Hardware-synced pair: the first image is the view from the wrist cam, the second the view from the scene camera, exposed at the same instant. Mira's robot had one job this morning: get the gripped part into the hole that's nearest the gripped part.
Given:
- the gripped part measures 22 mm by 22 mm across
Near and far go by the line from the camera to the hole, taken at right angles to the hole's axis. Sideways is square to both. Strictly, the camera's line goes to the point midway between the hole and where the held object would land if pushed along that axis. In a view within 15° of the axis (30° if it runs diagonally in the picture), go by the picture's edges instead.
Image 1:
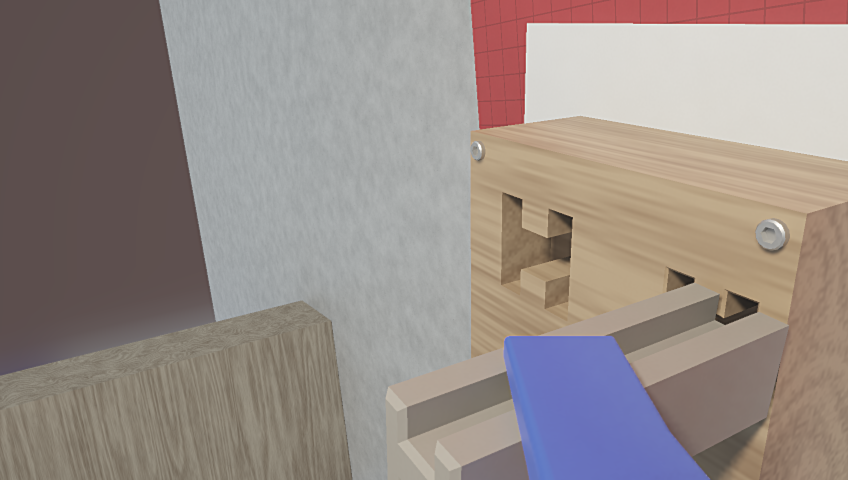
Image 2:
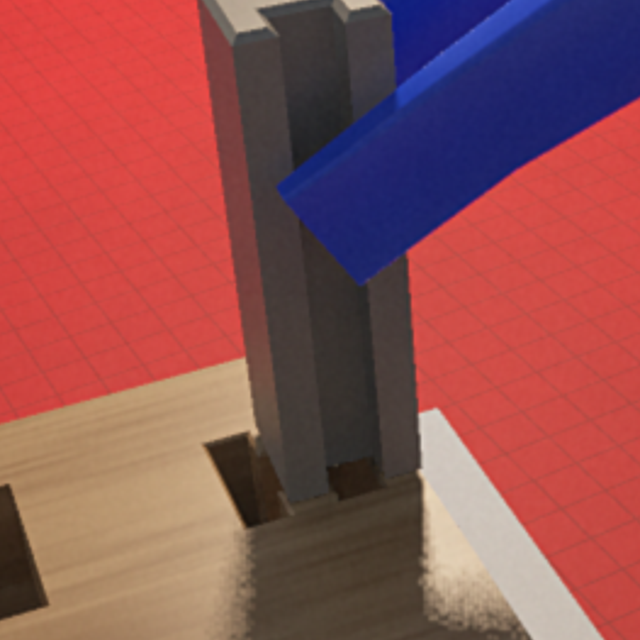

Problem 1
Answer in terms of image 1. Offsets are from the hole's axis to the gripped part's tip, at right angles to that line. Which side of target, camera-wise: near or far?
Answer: Near.
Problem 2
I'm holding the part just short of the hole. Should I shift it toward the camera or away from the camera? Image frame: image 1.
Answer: I should shift it away from the camera.
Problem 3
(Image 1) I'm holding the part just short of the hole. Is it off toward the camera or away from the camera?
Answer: It's off toward the camera.
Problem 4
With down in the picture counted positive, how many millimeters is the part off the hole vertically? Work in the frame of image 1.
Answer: 5.3 mm
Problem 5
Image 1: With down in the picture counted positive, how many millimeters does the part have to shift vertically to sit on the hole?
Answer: -5.3 mm
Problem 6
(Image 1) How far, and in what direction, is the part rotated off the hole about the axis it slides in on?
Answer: 3 degrees clockwise
